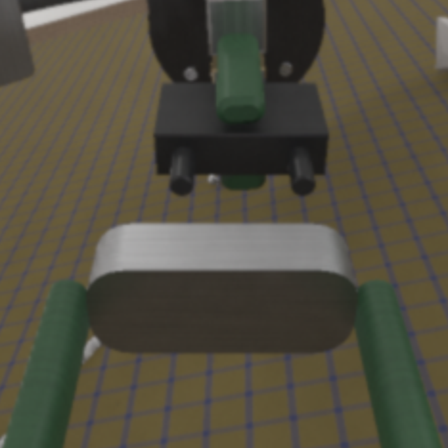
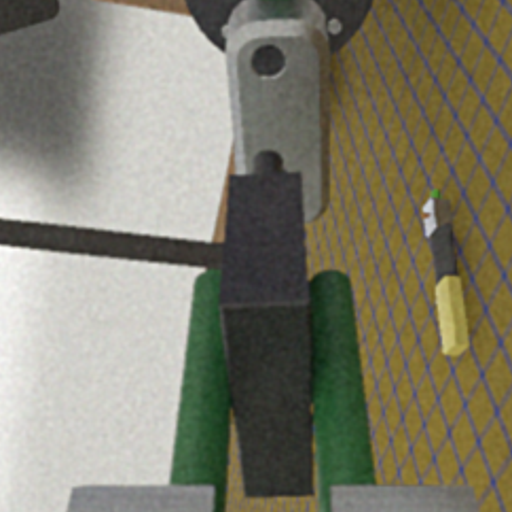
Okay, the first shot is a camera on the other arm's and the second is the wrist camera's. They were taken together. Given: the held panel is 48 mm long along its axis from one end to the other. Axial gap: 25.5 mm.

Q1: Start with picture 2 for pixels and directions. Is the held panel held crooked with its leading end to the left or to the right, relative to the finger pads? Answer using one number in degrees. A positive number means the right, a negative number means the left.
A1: 0
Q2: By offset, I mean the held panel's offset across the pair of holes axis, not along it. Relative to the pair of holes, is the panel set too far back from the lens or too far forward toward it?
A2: Too far back from the lens, 8.4 mm.
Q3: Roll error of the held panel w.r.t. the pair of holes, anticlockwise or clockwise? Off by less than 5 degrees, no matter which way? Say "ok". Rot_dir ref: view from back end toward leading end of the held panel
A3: ok
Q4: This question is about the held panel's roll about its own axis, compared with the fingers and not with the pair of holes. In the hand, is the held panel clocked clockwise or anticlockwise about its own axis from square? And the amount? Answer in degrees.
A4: 3 degrees anticlockwise
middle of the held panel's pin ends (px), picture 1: [242, 187]
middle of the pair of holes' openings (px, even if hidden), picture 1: [205, 253]
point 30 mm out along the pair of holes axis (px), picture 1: [208, 179]
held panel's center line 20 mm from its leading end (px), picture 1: [240, 146]
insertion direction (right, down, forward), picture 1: [0.00, 0.62, -0.78]
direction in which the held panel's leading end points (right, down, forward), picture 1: [0.00, 0.62, -0.78]
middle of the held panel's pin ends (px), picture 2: [271, 224]
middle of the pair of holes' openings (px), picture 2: [272, 124]
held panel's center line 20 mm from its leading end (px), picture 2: [272, 291]
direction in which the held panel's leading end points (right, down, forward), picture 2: [0.00, -0.62, 0.78]
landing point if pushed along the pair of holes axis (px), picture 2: [271, 157]
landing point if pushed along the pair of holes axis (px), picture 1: [245, 251]
